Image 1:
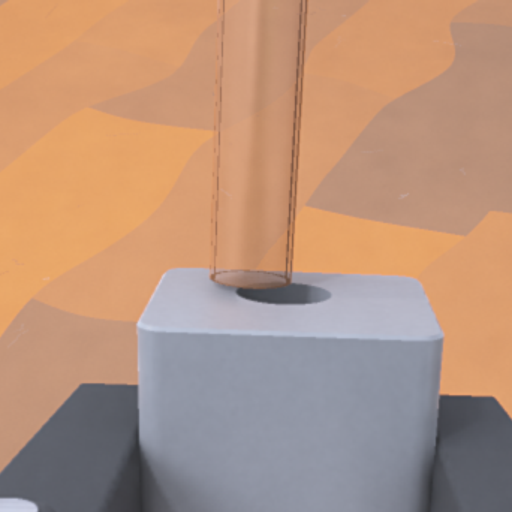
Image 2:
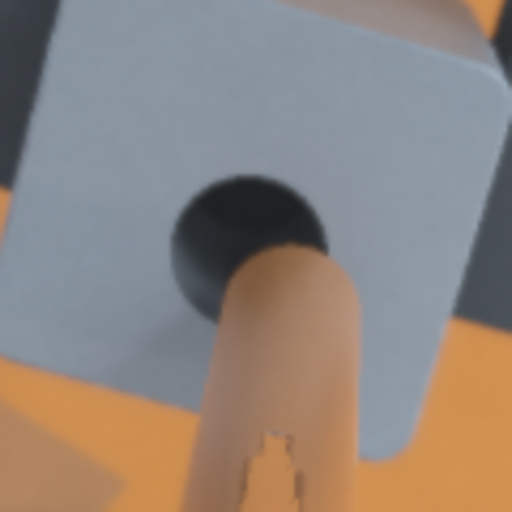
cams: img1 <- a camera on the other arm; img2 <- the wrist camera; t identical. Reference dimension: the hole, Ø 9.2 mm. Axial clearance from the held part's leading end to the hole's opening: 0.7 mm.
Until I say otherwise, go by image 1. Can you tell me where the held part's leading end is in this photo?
[250, 279]
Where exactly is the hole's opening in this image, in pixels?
[283, 293]
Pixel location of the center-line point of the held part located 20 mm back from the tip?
[260, 64]
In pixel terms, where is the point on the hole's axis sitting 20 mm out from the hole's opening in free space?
[289, 74]
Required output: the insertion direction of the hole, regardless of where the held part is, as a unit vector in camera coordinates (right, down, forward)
[-0.05, 0.93, 0.35]
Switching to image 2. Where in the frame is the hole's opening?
[249, 253]
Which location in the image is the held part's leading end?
[291, 314]
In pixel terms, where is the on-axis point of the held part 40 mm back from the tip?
[269, 499]
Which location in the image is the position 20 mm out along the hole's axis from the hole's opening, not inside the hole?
[245, 329]
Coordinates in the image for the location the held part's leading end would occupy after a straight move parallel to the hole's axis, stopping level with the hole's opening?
[291, 312]
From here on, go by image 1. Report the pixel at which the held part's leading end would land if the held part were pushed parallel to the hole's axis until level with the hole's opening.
[250, 285]
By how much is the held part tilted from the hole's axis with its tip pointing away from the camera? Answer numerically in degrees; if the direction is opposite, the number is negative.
-0.3
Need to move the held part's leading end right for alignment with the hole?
yes
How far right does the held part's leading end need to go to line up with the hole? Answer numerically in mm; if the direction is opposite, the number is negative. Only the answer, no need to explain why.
3.3
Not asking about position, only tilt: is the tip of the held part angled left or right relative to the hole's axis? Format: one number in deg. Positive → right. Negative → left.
-1.6
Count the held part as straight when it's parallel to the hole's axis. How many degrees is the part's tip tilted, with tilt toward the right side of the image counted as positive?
-1.6°
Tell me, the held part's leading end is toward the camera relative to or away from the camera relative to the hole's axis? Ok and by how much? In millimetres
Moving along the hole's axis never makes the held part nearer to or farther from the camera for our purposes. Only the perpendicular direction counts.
away, 2.7 mm
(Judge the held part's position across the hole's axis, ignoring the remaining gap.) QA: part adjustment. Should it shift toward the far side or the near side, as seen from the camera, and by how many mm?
Near side, 2.7 mm
